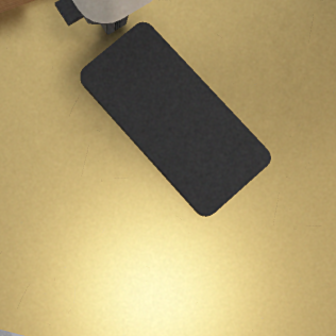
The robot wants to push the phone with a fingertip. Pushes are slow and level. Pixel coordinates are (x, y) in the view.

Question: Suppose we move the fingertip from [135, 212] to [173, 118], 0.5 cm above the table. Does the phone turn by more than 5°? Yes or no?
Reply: No

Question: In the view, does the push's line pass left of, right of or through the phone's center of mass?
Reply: Through it

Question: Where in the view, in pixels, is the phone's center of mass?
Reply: [173, 117]

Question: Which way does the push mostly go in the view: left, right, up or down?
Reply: up
